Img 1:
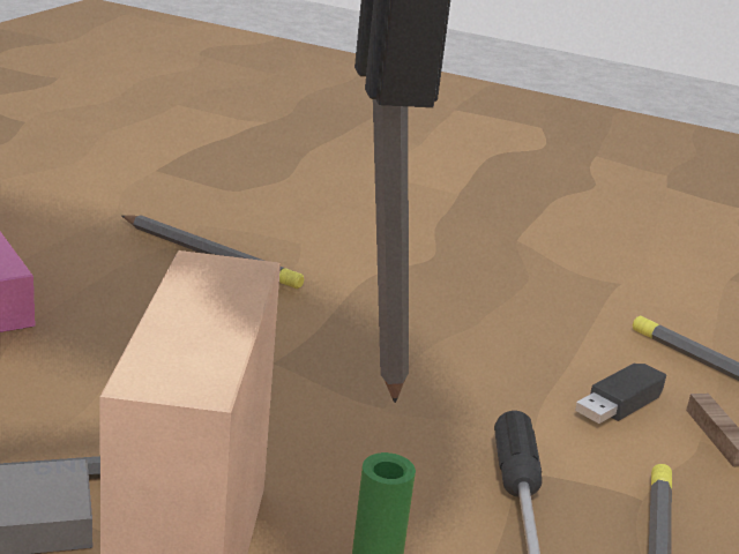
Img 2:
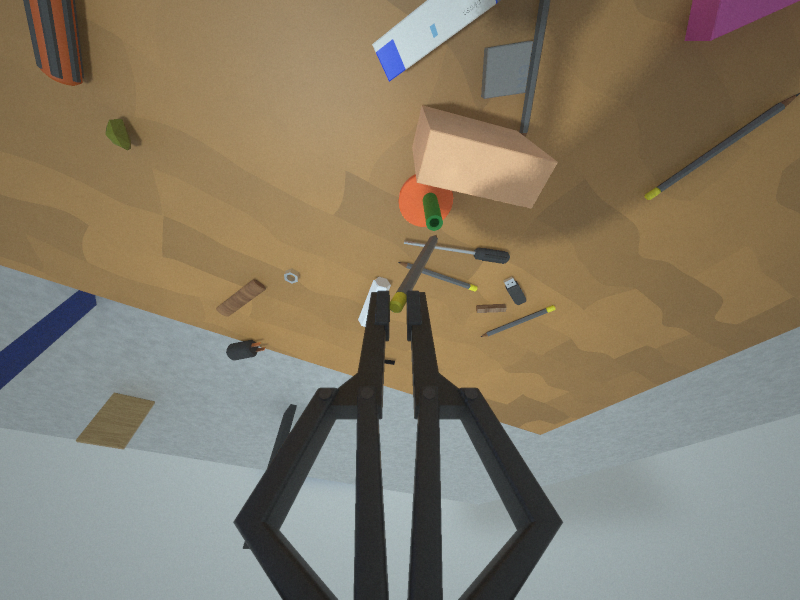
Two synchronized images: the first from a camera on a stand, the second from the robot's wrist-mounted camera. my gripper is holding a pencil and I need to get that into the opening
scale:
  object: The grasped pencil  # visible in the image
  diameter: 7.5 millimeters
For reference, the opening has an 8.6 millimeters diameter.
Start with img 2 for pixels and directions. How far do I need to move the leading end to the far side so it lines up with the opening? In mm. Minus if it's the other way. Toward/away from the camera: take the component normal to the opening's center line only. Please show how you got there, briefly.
Img 2: leading end at [436, 235], opening at [434, 223]
Img 1: leading end at [394, 401], opening at [388, 468]
Let g be the gap along the axis, d the offset away from img 2's camera, and s the offset to the right in img 2
s ≈ -0.5 mm
In img 2 it looks 9.6 mm out along the axis: 0.47 g + 0.88 d = 9.6
In img 1 it looks 17.8 mm out along the axis: 0.82 g + 0.28 d + 0.5 s = 17.8
Solving: g = 22.4 mm, d = -1.0 mm
Final answer: 1.0
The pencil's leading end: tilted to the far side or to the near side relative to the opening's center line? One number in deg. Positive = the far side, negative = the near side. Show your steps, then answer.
Leading end at [436, 235]
50 mm back along its center line: [422, 259]
If it were straight, that would be at [443, 271]
The difference has a component of 13.9 px to the near side
At about 1.18 px/mm, that's 13.9 / 1.18 = 11.8 mm
Its rear end leans asin(11.8 / 50) = 14° that way, so its leading end points to the far side
Final answer: 14
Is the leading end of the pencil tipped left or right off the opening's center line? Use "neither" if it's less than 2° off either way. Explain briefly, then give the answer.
Leading end at [436, 235]
50 mm back along its center line: [422, 259]
If it were straight, that would be at [443, 271]
The difference has a component of 17.7 px left
At about 1.47 px/mm, that's 17.7 / 1.47 = 12.0 mm
Its rear end leans asin(12.0 / 50) = 14° that way, so its leading end points right
Final answer: right
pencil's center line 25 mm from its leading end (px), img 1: [394, 339]
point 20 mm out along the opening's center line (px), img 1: [396, 407]
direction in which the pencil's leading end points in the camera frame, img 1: [0.03, 0.71, 0.70]
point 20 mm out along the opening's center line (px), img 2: [436, 234]
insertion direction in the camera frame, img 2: [0.00, -0.69, 0.72]
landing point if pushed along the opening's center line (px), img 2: [433, 222]
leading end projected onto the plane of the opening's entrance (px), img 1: [386, 469]
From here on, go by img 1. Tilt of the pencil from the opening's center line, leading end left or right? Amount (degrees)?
5° right
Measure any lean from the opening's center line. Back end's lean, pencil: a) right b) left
b
